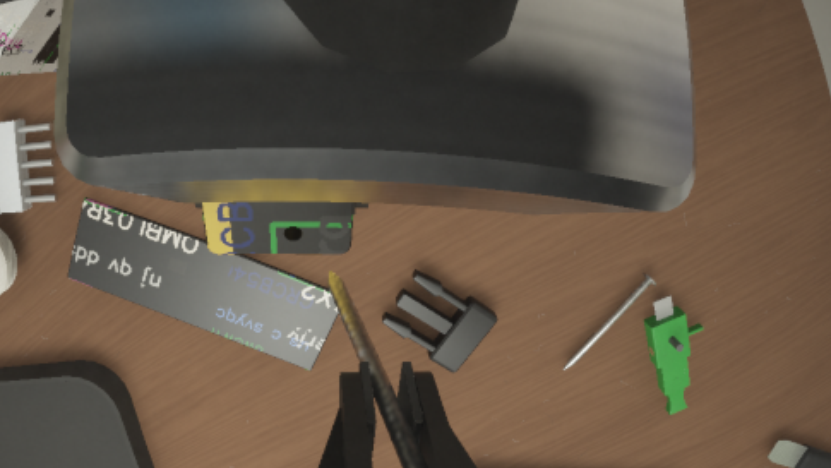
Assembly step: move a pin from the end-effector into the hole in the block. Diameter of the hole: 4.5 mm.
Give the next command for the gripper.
Tilt the pin's back end 12° left and 7° farther from the camera, pivoting on its tip. Move the pin 8.7 mm left. Then push it straight in.
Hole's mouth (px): (293, 233)
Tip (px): (330, 271)
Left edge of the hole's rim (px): (283, 233)
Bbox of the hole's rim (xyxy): [283, 226, 302, 241]
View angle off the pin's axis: 35°
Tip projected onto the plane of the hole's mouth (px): (329, 234)
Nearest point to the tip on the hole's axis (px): (290, 270)
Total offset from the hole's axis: 8.7 mm
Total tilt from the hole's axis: 14°
